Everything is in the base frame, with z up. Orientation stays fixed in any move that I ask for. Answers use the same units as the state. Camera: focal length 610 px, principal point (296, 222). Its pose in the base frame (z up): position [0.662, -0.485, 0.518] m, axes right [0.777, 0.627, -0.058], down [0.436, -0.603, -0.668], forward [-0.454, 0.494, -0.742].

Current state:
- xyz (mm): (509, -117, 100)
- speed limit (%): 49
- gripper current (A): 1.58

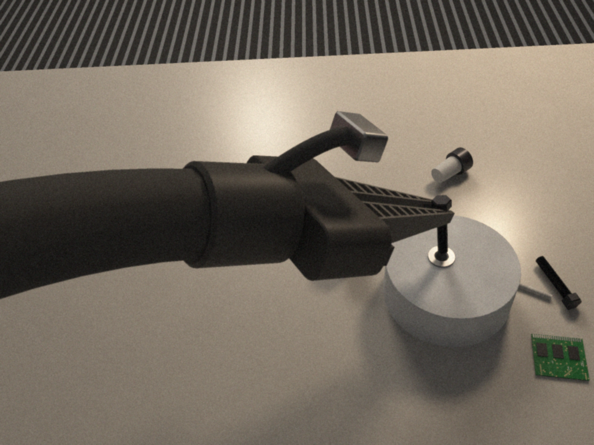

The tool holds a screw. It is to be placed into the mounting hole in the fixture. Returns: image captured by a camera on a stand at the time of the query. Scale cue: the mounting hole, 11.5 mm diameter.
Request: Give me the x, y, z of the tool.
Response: (509, -117, 100)
